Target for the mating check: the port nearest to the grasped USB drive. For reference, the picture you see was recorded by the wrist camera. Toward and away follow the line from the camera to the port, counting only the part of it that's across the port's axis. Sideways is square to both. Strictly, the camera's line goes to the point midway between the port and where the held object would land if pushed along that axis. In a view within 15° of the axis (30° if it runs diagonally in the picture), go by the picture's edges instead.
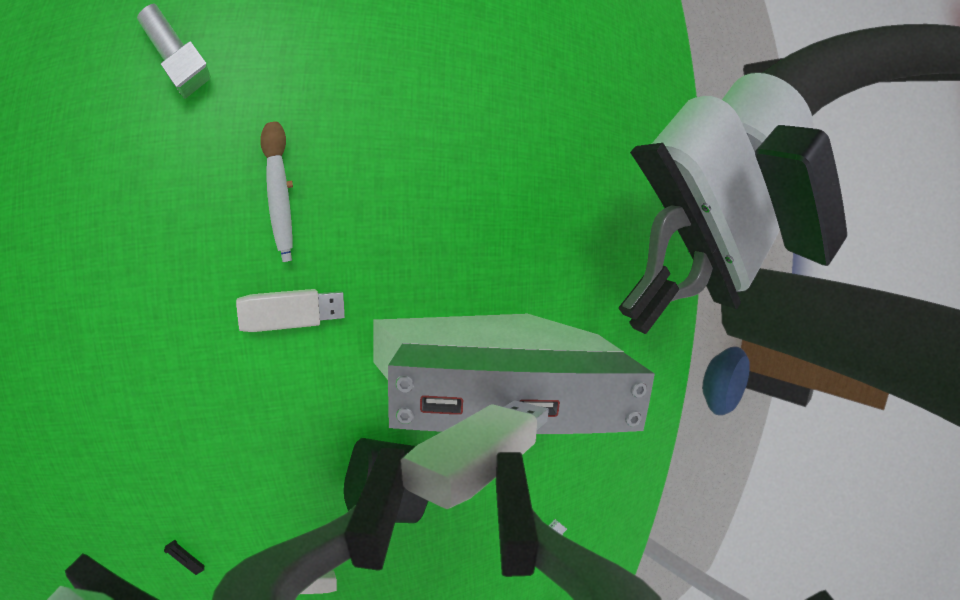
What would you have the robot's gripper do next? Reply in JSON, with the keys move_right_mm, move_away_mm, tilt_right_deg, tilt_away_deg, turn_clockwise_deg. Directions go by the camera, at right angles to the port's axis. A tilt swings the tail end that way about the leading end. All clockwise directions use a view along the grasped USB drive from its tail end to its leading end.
{"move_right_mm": 2.6, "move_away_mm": 2.1, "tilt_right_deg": 31, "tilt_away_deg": 18, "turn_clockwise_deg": 2}
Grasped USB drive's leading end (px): (530,410)
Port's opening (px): (538,408)
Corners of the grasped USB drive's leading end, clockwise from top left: (514,399), (548,408), (547,421), (513,412)
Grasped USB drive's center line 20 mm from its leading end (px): (497,434)
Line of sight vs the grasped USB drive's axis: 33°
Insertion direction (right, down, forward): [-0.04, -0.16, 0.99]
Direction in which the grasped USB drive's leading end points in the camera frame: [0.55, -0.10, 0.83]
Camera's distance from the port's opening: 12.3 cm
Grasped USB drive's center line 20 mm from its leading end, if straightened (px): (543,441)
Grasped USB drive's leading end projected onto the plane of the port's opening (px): (528,406)
